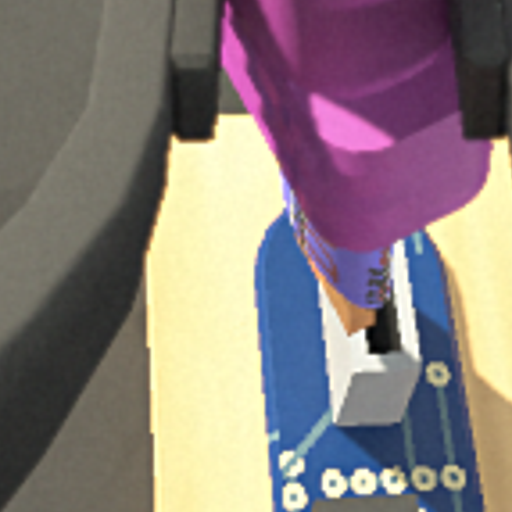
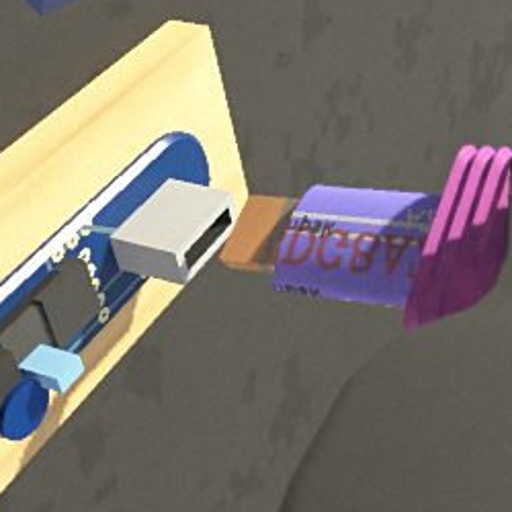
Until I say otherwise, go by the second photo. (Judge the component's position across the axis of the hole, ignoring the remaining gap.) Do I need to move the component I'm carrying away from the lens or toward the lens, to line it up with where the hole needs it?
I need to move it away from the lens.

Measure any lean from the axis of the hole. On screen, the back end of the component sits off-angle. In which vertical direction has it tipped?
Up

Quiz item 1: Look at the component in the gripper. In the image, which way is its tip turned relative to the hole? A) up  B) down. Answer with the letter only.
B

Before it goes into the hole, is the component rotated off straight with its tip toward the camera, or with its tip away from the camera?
It's rotated with its tip away from the camera.

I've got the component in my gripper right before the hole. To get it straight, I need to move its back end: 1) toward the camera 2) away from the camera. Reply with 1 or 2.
2

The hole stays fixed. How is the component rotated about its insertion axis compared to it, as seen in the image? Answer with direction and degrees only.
counterclockwise 21 degrees

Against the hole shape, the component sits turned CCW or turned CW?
CCW

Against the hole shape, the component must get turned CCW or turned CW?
CW

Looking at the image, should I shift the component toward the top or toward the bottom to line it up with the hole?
Shift it toward the bottom of the image.
